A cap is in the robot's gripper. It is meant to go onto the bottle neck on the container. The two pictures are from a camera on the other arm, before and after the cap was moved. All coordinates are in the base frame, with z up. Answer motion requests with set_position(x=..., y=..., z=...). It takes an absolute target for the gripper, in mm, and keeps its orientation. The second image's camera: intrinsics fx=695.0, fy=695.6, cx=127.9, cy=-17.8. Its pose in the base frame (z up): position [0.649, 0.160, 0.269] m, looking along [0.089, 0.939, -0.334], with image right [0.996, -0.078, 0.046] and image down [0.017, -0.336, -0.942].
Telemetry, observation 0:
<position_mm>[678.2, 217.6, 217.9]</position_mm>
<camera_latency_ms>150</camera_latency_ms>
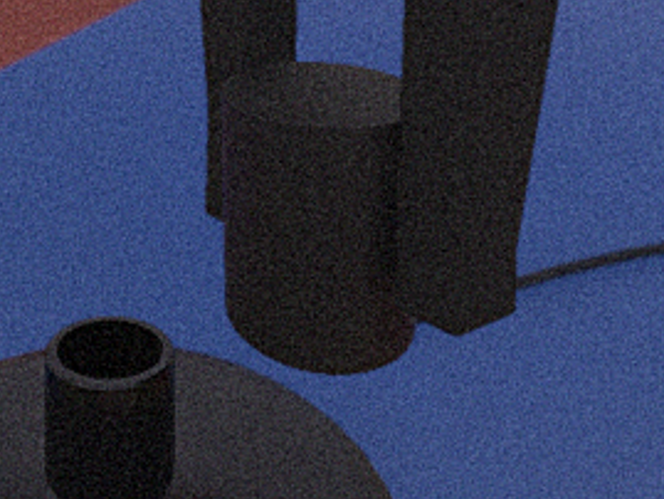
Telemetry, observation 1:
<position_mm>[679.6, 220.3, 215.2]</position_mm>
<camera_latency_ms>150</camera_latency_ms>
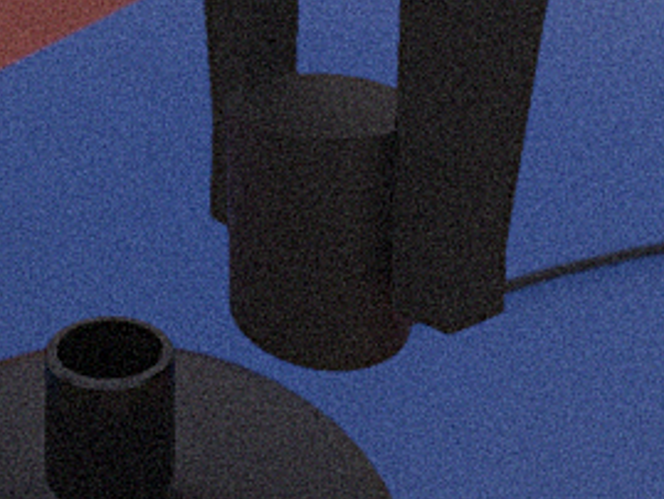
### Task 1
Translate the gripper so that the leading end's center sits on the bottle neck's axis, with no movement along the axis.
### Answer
set_position(x=656.3, y=220.5, z=214.7)
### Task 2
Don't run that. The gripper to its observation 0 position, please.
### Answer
set_position(x=678.2, y=217.6, z=217.9)
